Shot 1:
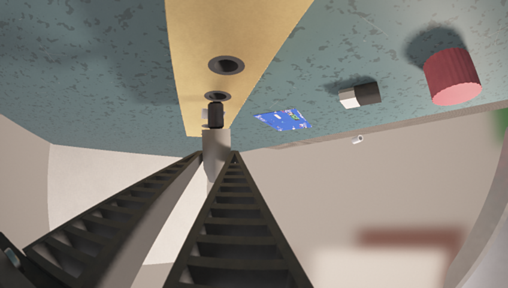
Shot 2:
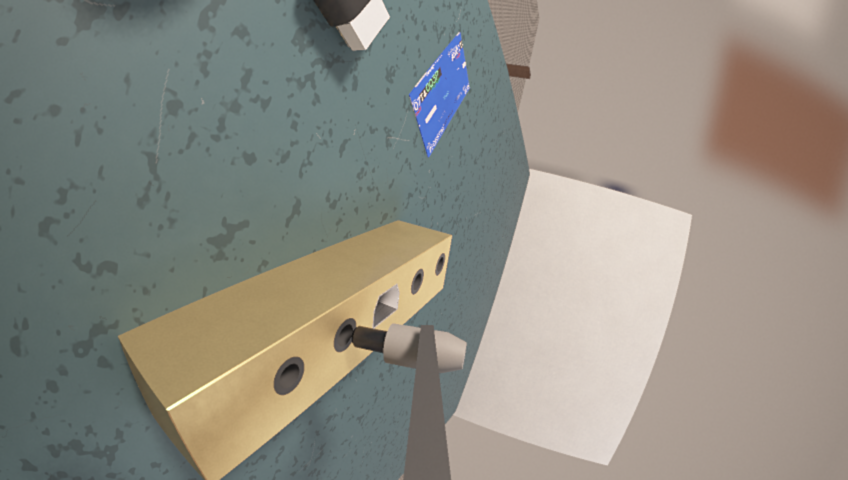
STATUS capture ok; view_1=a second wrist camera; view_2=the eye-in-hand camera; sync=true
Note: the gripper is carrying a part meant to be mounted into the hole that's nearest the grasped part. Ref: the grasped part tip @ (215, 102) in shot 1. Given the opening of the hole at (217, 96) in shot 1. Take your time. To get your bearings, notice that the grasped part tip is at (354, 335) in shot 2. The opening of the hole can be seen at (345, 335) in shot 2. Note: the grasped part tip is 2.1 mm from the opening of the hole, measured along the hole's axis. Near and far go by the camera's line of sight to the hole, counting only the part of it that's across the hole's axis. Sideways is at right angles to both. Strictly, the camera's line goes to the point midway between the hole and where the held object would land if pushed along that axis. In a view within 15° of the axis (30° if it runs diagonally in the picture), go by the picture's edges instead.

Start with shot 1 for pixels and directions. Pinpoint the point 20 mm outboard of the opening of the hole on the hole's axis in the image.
(215, 134)
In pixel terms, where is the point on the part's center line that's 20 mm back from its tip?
(216, 140)
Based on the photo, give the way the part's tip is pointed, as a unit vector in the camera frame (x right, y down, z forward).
[-0.02, -1.00, -0.09]
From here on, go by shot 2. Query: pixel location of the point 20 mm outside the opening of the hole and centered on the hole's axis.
(391, 357)
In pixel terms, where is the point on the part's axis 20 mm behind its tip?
(405, 346)
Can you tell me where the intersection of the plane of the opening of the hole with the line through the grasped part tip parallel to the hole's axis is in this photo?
(349, 333)
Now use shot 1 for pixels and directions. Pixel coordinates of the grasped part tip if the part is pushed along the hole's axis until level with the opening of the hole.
(215, 98)
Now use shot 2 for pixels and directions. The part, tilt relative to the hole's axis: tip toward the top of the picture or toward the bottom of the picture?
Down
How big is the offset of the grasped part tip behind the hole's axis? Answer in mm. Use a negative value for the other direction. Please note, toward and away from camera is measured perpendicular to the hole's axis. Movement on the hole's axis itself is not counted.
3
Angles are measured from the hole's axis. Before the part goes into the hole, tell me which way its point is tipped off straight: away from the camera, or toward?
Toward
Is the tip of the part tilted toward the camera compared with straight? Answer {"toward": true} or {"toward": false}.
{"toward": true}
